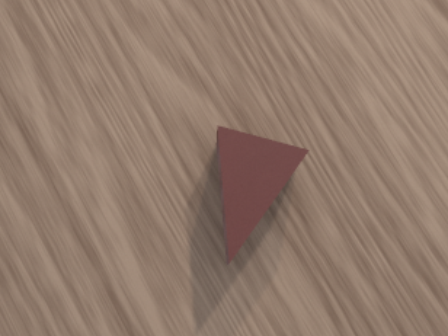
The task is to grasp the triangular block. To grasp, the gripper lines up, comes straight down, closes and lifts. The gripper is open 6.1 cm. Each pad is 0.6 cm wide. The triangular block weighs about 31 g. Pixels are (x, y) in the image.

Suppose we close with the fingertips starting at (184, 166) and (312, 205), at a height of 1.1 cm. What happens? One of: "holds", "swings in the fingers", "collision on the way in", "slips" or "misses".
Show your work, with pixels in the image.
Way in: clear.
The fingers overlap it by 2.1 cm from their tips.
Width at the pads: 2.9 cm
Once gripped, the pads press on it about 20° from head-on.
Weight: about 31 g
Center of mass: (249, 185), 0.1 cm horizontally from the middle of where it's gripped
The pads can hold that.
Answer: holds
